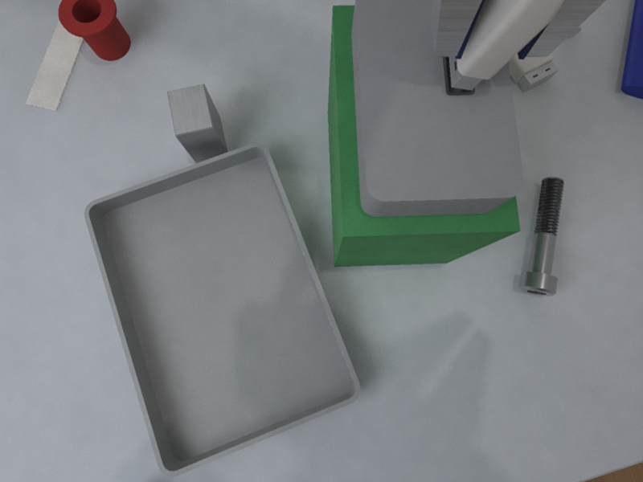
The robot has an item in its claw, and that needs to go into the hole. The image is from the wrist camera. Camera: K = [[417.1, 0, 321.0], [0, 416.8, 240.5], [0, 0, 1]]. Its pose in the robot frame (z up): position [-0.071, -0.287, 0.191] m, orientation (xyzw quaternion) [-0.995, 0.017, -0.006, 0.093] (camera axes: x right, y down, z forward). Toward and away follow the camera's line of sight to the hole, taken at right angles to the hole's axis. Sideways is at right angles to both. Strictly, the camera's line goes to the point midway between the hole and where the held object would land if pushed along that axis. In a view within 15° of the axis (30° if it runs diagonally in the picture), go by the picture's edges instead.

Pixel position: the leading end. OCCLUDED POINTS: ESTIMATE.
(459,62)
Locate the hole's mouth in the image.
(457,64)
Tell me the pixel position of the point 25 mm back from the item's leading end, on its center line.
(508,6)
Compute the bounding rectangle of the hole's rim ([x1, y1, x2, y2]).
[443, 37, 472, 92]
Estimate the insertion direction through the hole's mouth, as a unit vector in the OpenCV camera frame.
[-0.01, 0.19, 0.98]
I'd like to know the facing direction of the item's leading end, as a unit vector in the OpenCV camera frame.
[-0.24, 0.22, 0.95]
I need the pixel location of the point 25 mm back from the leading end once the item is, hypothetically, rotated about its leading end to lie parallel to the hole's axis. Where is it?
(488,7)
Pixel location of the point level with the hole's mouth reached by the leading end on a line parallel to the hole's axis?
(455,67)
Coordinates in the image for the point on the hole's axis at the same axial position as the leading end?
(460,59)
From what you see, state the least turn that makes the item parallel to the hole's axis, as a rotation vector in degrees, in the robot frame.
[2, -13, 0]
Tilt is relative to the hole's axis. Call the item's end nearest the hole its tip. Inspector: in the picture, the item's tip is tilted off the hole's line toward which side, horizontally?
Left
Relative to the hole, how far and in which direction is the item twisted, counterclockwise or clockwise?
It's twisted 2° clockwise.
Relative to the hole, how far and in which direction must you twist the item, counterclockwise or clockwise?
Twist it 2° counterclockwise.
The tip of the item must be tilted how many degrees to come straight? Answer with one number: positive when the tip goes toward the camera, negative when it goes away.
-9°
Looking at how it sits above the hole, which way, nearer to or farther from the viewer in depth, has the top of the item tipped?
Away from the viewer
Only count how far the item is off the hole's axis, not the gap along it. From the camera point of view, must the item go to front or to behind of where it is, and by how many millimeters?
To behind, 1.3 mm
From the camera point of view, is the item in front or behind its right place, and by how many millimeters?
In front, 1.3 mm
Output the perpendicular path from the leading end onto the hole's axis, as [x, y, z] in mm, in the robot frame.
[0.7, 1.1, 0.0]
